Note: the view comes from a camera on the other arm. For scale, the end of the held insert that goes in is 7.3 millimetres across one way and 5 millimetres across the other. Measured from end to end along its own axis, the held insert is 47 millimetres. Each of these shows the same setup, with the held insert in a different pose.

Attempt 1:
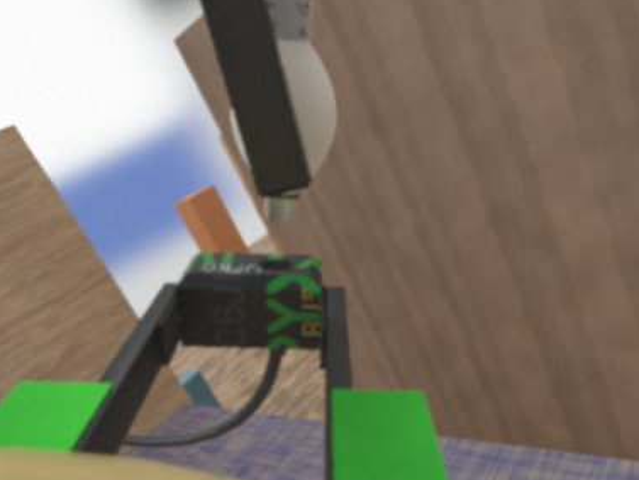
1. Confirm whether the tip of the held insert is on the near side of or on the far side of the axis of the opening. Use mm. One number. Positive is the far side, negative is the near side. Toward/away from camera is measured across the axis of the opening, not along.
-1.0
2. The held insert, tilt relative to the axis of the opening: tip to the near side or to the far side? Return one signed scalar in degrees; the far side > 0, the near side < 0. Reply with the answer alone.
-3
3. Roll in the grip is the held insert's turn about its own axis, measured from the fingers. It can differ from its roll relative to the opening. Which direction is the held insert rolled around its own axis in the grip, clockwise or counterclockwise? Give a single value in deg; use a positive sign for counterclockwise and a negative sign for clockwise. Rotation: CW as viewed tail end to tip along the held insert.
-10
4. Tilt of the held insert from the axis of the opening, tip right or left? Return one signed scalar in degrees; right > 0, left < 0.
-1
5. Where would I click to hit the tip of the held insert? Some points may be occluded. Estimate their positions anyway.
[282, 217]
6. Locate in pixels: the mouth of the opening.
[276, 264]
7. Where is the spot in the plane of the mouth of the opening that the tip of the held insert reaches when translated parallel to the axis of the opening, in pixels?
[282, 266]
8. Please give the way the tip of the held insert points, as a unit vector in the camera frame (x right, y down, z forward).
[-0.04, 0.91, 0.41]

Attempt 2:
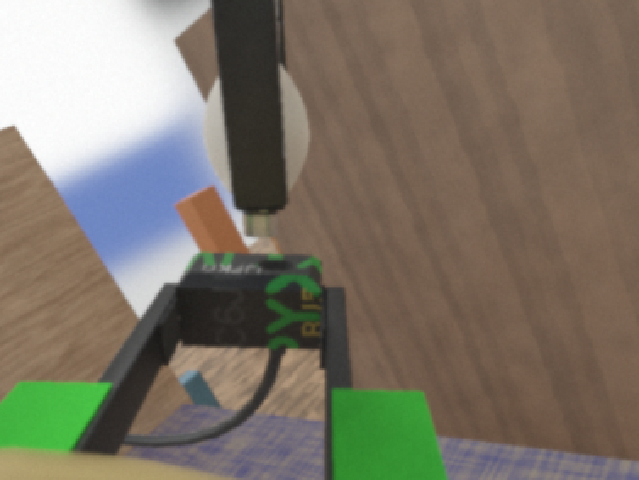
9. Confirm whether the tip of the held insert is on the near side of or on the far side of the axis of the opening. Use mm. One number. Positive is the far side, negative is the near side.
-2.2
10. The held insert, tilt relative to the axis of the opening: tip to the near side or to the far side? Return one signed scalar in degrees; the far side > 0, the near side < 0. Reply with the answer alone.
-6
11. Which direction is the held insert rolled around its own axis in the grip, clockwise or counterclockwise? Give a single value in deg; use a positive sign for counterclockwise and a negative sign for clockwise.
0
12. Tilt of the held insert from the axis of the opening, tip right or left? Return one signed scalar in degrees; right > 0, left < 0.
1
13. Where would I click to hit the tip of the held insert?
[260, 234]
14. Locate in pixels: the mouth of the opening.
[276, 264]
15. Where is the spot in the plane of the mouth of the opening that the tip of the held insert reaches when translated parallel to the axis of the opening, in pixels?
[261, 268]
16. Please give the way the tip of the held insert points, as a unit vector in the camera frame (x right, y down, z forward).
[0.00, 0.93, 0.37]

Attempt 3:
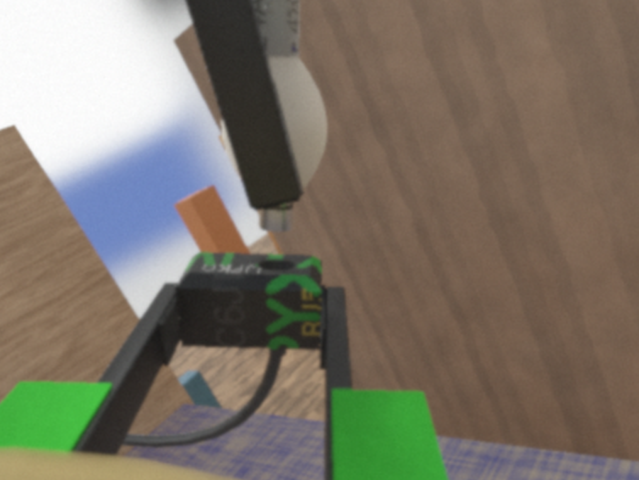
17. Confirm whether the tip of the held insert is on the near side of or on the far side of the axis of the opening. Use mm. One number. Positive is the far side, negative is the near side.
0.0
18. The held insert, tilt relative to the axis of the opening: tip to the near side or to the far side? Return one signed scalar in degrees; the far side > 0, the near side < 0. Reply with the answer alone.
0
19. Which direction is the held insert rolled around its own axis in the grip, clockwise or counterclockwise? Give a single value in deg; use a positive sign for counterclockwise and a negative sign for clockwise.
0
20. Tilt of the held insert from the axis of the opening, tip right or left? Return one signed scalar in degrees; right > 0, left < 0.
0
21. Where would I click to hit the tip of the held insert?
[276, 227]
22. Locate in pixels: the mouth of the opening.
[276, 264]
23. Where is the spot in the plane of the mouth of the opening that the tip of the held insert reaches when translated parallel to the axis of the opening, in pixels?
[276, 264]
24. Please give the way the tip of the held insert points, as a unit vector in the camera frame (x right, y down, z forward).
[-0.03, 0.89, 0.46]

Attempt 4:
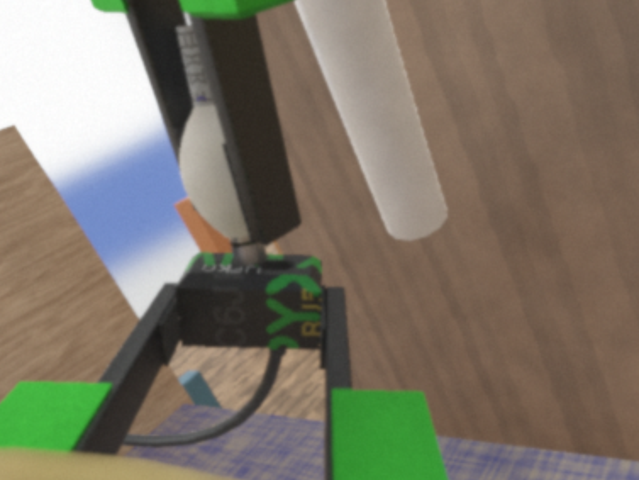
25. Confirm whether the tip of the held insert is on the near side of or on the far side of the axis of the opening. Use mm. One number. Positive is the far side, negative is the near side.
0.6
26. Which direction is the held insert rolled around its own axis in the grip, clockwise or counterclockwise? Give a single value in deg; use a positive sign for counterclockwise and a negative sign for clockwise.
-25
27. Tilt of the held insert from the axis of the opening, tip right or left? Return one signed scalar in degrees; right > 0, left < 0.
8
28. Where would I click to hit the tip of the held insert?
[251, 260]
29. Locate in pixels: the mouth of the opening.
[276, 264]
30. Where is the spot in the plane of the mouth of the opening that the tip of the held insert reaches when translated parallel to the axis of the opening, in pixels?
[251, 263]
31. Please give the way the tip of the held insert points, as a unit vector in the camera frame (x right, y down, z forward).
[0.12, 0.88, 0.46]

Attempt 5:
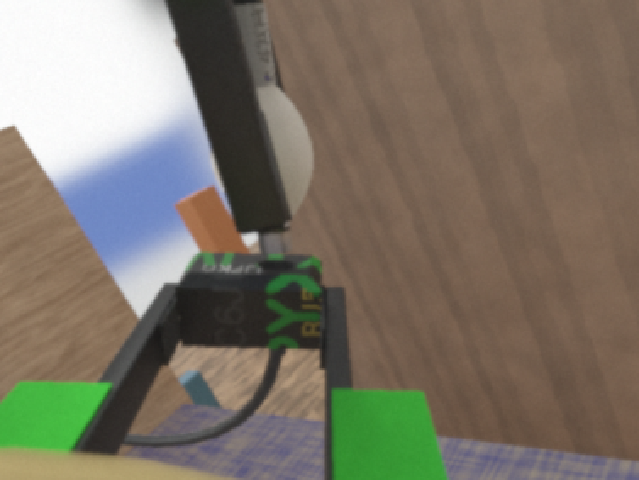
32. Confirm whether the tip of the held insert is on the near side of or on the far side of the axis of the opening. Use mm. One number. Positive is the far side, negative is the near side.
0.0
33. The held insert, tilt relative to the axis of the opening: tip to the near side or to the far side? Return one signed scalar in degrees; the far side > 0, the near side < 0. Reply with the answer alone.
-1
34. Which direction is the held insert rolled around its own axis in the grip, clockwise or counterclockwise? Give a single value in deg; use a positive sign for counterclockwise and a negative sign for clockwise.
3
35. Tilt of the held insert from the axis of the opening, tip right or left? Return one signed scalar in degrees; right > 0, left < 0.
7
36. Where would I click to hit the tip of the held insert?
[276, 249]
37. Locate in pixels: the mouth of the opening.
[276, 264]
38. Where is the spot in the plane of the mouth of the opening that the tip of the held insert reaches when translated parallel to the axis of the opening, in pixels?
[276, 264]
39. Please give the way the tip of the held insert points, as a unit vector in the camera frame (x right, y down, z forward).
[0.11, 0.88, 0.45]

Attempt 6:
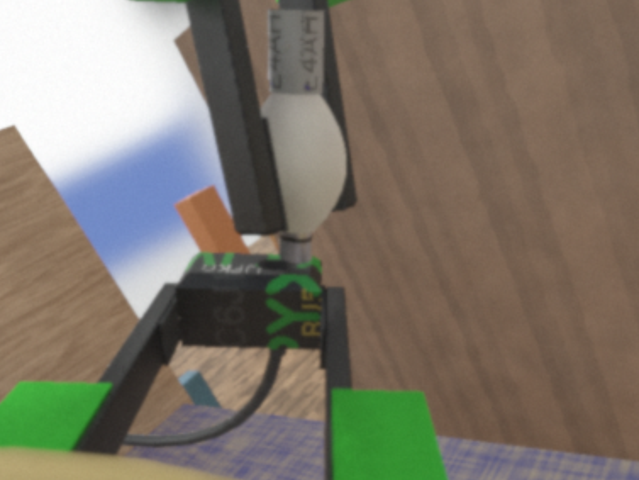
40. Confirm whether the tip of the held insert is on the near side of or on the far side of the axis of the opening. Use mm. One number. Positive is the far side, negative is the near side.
-2.7
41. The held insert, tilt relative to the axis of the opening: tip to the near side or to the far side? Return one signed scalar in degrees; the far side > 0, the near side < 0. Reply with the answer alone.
0
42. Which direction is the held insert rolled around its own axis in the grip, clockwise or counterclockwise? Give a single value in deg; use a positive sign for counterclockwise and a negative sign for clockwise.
15
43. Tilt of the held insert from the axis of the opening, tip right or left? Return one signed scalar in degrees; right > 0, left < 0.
0
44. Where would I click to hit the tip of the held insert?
[295, 258]
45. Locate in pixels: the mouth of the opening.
[276, 264]
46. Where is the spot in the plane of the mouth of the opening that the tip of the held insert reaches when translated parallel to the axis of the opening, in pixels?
[295, 269]
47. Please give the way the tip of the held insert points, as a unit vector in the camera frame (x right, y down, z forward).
[-0.03, 0.89, 0.46]

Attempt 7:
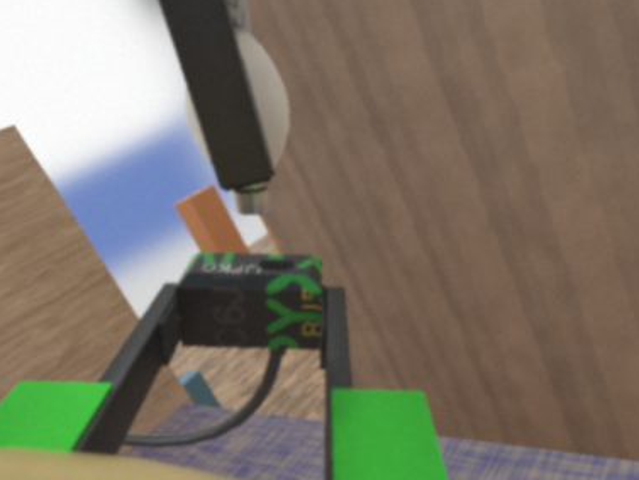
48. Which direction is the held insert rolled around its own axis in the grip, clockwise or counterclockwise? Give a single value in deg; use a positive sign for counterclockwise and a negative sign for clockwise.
-21
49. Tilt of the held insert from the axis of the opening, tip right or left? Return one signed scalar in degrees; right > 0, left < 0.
7
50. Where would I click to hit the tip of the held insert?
[253, 211]
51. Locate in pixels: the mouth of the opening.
[276, 264]
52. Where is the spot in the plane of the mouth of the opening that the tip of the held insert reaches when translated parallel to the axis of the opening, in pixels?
[255, 263]
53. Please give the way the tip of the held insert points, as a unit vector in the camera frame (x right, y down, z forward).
[0.10, 0.88, 0.46]

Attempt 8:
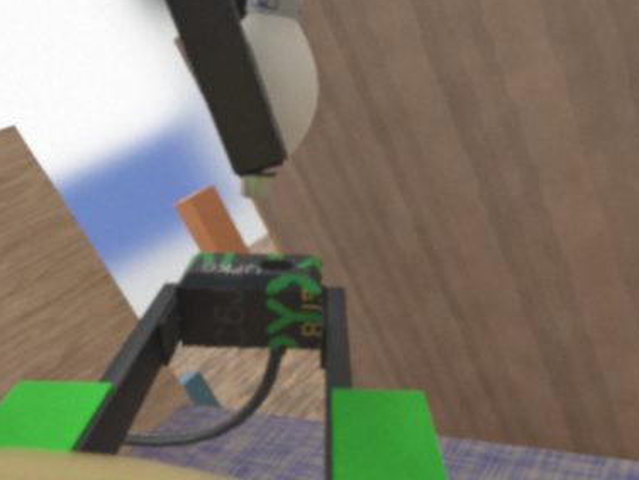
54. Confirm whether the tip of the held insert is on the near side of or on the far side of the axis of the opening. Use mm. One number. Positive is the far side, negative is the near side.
0.8
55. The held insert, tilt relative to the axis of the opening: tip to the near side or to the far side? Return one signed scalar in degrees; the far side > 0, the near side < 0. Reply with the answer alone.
-4
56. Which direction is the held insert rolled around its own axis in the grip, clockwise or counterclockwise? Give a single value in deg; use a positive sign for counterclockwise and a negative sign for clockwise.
25
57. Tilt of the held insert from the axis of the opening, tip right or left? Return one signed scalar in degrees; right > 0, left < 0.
-7
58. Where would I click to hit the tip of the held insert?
[256, 196]
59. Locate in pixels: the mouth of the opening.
[276, 264]
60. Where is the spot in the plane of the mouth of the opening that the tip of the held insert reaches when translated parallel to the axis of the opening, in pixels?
[258, 263]
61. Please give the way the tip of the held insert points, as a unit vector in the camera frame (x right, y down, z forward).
[-0.14, 0.91, 0.39]
